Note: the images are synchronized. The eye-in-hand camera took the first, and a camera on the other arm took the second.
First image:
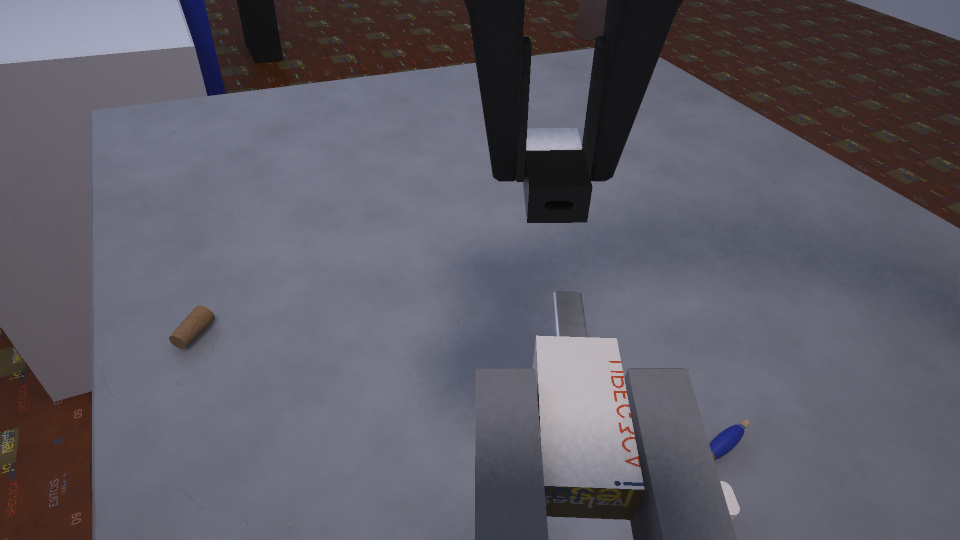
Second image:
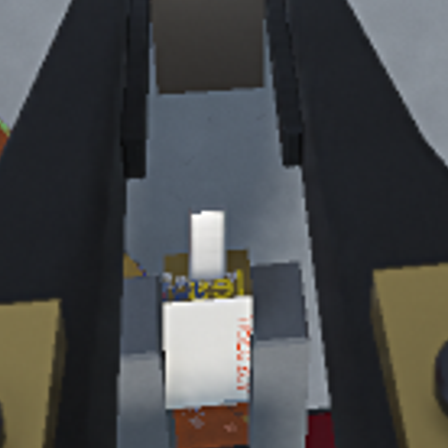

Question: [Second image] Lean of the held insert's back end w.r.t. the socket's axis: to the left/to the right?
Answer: Left
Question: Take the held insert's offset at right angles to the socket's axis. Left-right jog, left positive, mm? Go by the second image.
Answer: -1 mm
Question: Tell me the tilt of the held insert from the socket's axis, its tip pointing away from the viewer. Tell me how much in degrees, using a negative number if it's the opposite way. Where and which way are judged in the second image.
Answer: 0
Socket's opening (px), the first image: [558, 205]
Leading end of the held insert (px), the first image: [566, 294]
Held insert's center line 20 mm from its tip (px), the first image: [577, 394]
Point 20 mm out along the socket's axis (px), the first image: [570, 274]
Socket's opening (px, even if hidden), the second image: [210, 66]
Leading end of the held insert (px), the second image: [207, 208]
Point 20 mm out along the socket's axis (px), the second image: [215, 187]
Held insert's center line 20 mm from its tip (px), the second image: [206, 310]
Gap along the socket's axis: 24 mm
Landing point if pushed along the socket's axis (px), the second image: [200, 64]
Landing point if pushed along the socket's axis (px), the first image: [553, 207]
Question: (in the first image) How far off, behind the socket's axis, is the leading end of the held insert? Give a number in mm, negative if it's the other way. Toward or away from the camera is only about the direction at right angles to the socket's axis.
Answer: 0
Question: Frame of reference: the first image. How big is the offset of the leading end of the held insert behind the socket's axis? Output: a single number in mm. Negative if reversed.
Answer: 0
